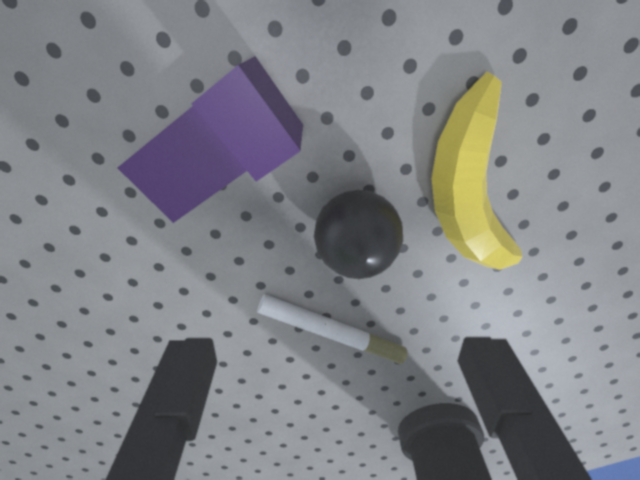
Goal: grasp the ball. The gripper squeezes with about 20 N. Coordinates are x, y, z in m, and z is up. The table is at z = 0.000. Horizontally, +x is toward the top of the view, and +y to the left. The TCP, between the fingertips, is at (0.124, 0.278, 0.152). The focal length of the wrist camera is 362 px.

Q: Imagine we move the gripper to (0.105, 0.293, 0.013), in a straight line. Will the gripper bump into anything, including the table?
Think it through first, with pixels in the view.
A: Path of the gripper's tip: (338, 349) to (304, 216)
Height above the table: 0.152 m to 0.013 m
After 0.098 m, a finger hits the ball at (382, 248).
Answer: Yes

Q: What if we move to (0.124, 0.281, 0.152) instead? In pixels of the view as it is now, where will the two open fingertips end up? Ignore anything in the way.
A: (207, 350) and (451, 349)

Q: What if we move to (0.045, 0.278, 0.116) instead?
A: (253, 402) and (408, 401)
